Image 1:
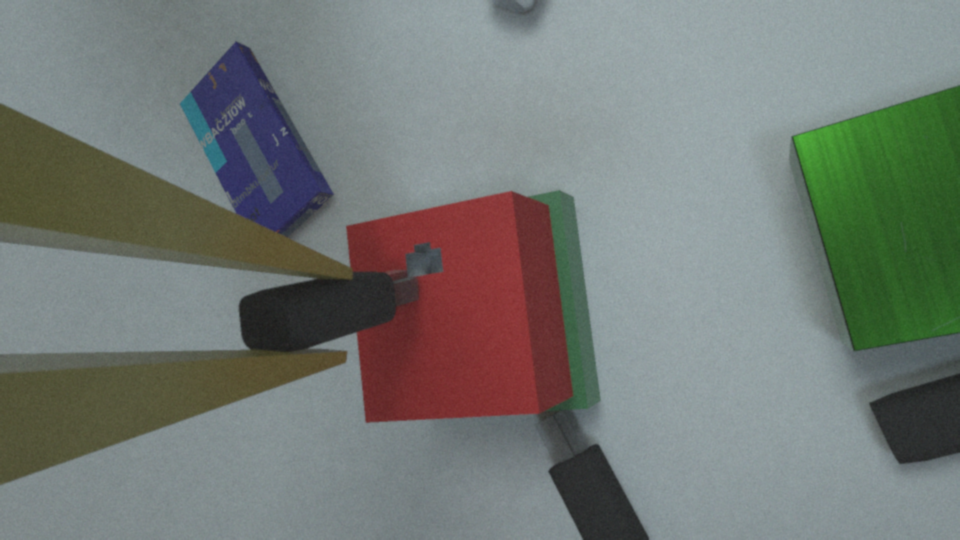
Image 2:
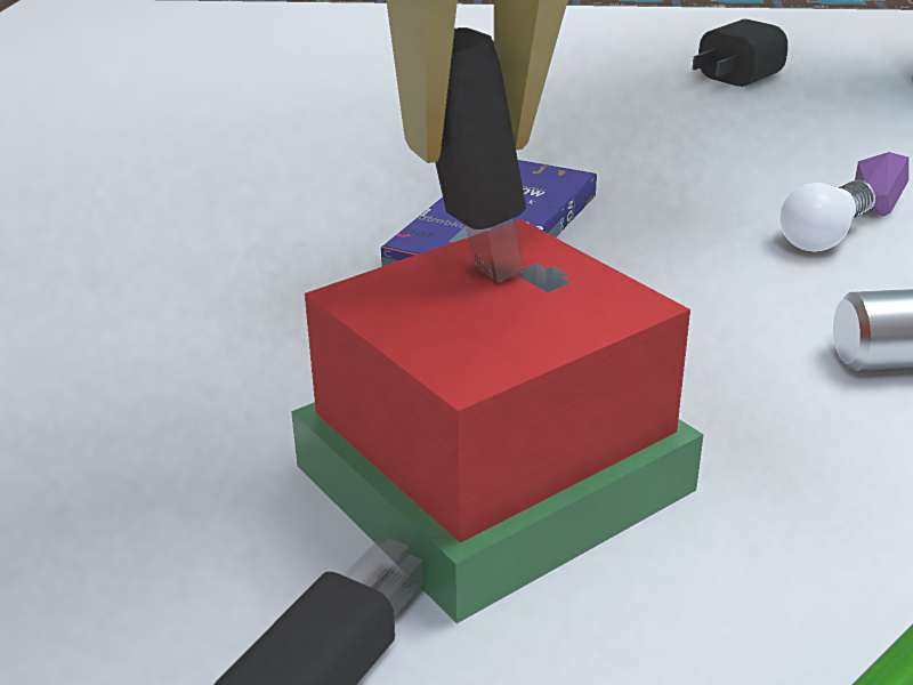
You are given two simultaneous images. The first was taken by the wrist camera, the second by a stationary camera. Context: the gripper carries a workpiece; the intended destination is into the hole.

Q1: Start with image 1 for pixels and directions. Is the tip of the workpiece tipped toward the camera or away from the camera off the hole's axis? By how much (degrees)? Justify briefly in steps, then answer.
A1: Tip at [403, 288]
50 mm back along its center line: [275, 320]
If it were straight, that would be at [288, 286]
The difference has a component of 13.3 px away from the camera
At about 3.34 px/mm, that's 13.3 / 3.34 = 4.0 mm
Its rear end leans asin(4.0 / 50) = 5° that way, so its tip points toward the camera
=> toward, 5°
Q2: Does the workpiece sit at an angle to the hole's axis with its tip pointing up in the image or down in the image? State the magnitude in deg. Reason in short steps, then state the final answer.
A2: Tip at [403, 288]
50 mm back along its center line: [275, 320]
If it were straight, that would be at [288, 286]
The difference has a component of 35.5 px down in the image
At about 4.3 px/mm, that's 35.5 / 4.3 = 8.3 mm
Its rear end leans asin(8.3 / 50) = 10° that way, so its tip points up in the image
=> up, 10°
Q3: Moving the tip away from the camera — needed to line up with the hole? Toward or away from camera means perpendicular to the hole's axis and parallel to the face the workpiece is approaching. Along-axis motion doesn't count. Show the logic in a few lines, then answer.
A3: Image 1: tip at [403, 288], hole at [423, 262]
Image 2: tip at [498, 269], hole at [541, 277]
Let g be the gap along the axis, d the offset away from image 1's camera, and s the offset downward in image 1
s ≈ 7.9 mm
In image 1 it looks 5.6 mm out along the axis: 0.5 g + 0.87 d - 0.04 s = 5.6
In image 2 it looks 1.6 mm out along the axis: 0.88 g + 0.41 d - 0.24 s = 1.6
Solving: g = 1.1 mm, d = 6.2 mm
=> no
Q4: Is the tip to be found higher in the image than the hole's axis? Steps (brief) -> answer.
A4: Tip at [403, 288], hole at [423, 262]
Gap along the axis ≈ 1.1 mm
Pushed straight in, it lands at [405, 288]
Its miss has a component of 26.3 px down in the image
Scale that way ≈ 3.31 px/mm
Offset = 26.3 / 3.31 = 7.9 mm
=> no
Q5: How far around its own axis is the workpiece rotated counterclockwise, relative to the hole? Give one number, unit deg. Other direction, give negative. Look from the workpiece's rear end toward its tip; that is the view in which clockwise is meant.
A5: -9
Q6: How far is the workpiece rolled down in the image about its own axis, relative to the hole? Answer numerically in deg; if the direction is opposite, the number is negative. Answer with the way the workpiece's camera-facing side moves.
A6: 9
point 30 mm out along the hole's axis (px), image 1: [365, 257]
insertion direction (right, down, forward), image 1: [0.42, 0.03, 0.91]
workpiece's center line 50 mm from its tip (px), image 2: [454, 57]
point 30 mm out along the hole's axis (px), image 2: [545, 153]
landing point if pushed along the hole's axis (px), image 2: [498, 273]
